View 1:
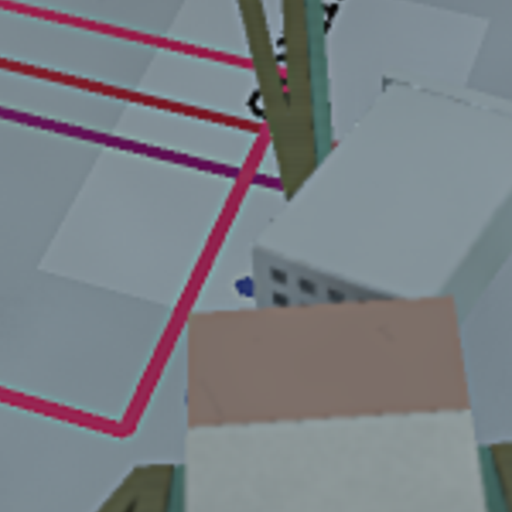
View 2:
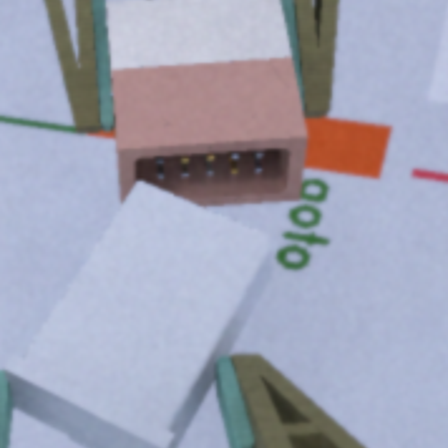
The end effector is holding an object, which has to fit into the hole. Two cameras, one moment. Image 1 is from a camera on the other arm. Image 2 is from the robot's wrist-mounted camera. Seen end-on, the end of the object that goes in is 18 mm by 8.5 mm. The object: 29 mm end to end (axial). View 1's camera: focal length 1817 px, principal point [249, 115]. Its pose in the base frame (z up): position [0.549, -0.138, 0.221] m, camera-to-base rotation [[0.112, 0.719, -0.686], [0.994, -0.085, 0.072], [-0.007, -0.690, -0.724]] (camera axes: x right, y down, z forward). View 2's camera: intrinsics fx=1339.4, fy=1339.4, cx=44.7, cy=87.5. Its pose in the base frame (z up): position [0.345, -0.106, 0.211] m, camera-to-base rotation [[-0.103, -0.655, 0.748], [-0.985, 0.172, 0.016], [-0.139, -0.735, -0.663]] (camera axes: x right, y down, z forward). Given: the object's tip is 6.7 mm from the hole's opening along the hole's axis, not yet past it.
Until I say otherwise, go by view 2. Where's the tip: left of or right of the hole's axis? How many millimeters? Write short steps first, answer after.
Tip at [205, 227], hole at [211, 175]
Gap along the axis ≈ 6.7 mm
Pushed straight in, it lands at [199, 182]
Its miss has a component of 12.9 px left
Scale that way ≈ 8.28 px/mm
Offset = 12.9 / 8.28 = 1.6 mm
Final answer: 1.6 mm left

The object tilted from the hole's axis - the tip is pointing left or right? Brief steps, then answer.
Tip at [205, 227]
20 mm back along its center line: [124, 360]
If it were straight, that would be at [224, 378]
The difference has a component of 97.4 px left
At about 9.13 px/mm, that's 97.4 / 9.13 = 10.7 mm
Its tail end leans asin(10.7 / 20) = 32° that way, so its tip points right
Final answer: Right

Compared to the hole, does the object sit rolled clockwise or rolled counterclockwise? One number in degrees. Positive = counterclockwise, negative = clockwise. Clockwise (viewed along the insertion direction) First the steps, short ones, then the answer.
Across its tip, its midline runs from [138, 198] to [275, 257]
Matched to the hole, that would run from [138, 198] to [275, 257]
So it's rolled about 0°
Final answer: 0

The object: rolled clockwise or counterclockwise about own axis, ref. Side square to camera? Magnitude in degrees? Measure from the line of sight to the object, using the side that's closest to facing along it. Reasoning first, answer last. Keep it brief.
Across its tip, its midline runs from [138, 198] to [275, 257]
Square to the camera, that would run from [140, 187] to [271, 267]
So it's rolled about 16° counterclockwise
Final answer: 16° counterclockwise

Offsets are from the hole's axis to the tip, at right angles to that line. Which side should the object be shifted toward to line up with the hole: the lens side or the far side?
the lens side

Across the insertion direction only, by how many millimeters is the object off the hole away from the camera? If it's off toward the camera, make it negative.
+1.0 mm

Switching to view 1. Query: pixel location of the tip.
[337, 309]

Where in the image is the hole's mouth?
[324, 356]

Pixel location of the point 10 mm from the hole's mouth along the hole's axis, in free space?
[318, 275]

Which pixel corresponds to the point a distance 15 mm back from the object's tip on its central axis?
[414, 210]

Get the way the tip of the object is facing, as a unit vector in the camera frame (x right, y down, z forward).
[-0.52, 0.56, -0.65]

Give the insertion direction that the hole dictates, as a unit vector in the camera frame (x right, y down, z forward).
[0.02, 0.63, -0.78]

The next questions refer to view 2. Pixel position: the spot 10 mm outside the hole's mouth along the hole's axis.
[221, 244]

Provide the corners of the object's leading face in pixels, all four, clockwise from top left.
[137, 177], [277, 236], [273, 276], [138, 218]

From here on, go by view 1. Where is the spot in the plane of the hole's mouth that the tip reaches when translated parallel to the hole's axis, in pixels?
[341, 364]
